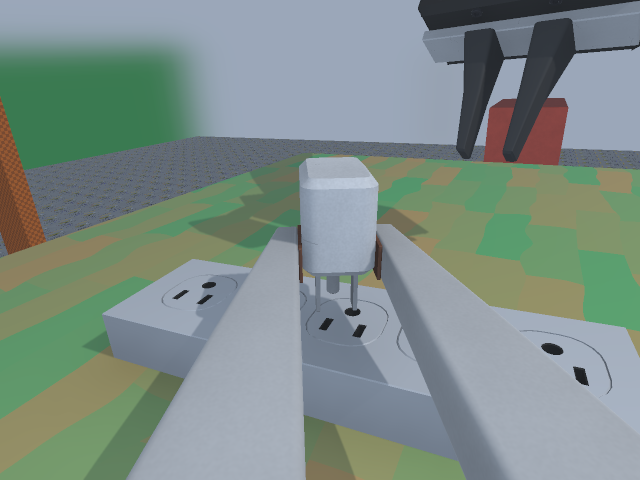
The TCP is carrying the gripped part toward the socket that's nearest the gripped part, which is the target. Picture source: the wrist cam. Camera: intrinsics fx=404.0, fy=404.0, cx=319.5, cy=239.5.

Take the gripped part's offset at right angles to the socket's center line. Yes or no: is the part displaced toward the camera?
No
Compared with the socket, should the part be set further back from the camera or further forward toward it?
Further forward
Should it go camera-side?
Yes.
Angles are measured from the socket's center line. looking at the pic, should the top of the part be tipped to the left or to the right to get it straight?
left
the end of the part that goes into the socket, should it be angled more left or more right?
right
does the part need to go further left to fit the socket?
no
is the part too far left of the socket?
yes
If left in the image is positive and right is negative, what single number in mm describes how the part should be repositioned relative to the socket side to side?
-4.6 mm
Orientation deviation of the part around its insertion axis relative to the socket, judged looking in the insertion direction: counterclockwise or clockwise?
counterclockwise
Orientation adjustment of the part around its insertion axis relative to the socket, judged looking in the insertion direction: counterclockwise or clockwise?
clockwise
